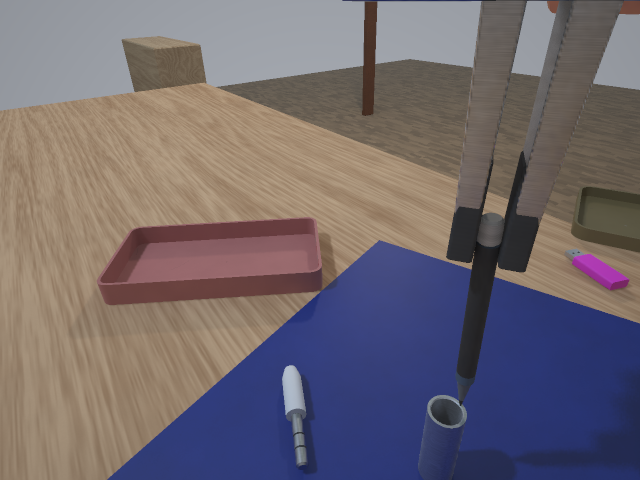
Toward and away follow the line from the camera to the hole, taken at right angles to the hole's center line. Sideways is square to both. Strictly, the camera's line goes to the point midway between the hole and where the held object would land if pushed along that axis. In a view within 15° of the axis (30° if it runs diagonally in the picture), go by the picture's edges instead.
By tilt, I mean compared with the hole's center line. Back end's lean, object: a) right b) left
b

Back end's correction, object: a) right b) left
a

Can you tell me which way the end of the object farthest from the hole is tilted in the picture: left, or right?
Left

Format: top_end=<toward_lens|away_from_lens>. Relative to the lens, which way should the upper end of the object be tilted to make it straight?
top_end=away_from_lens

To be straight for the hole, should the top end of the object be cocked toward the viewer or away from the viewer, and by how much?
Away from the viewer, 3°

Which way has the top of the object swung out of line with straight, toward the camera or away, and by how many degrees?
Toward the camera, 3°

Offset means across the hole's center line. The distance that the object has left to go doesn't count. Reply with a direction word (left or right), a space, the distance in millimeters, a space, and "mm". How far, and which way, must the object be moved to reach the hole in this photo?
left 5.0 mm

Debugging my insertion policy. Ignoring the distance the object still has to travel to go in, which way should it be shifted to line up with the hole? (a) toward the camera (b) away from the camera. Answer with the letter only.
a

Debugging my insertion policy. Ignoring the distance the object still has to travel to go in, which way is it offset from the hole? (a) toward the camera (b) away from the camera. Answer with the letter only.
b

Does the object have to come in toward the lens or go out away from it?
in
